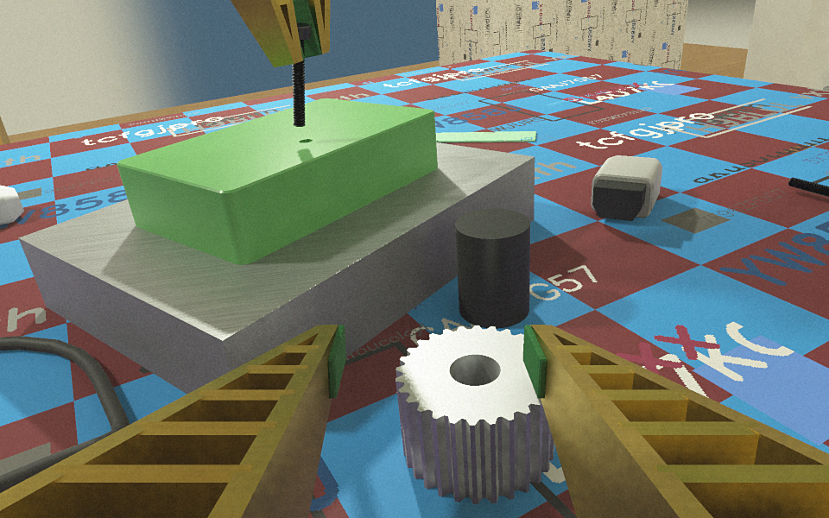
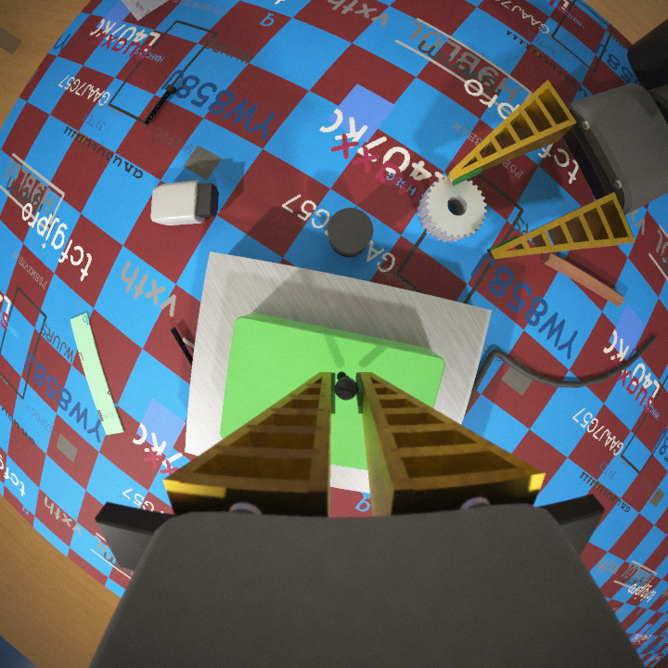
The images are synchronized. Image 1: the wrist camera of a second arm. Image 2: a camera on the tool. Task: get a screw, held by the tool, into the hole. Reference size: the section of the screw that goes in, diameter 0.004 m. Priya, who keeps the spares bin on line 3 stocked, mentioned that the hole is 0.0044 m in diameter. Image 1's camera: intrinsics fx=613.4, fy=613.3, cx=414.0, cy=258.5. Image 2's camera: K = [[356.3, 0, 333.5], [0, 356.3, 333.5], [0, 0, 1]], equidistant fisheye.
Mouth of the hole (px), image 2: x=341, y=376
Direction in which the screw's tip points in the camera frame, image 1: [-0.08, 0.86, 0.50]

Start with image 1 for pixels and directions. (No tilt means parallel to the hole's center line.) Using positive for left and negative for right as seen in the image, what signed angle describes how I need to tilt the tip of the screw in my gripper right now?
-8°

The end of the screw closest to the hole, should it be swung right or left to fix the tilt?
It should be swung right.
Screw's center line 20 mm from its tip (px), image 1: x=298, y=61
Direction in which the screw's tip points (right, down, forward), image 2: [0.04, 0.03, 1.00]
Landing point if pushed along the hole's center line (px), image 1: x=302, y=142
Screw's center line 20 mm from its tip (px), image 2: x=346, y=385
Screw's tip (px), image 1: x=299, y=125
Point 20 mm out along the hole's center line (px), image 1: x=295, y=78
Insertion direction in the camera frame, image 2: [0.02, -0.13, 0.99]
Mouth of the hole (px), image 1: x=305, y=141

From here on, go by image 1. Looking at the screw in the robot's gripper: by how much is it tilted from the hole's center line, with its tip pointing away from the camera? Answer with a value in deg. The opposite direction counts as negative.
5

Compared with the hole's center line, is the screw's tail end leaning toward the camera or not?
Yes

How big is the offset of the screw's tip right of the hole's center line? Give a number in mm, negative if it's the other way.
-1

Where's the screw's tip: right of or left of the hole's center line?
Left

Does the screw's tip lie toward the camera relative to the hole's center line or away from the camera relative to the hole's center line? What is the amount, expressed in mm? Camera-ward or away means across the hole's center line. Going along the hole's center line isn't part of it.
1 mm toward
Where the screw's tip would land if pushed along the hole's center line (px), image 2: x=346, y=376
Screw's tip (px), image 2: x=346, y=380

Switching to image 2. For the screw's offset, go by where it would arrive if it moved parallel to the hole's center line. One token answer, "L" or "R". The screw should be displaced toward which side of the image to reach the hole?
L

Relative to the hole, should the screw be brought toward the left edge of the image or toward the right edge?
It should be brought toward the left edge.
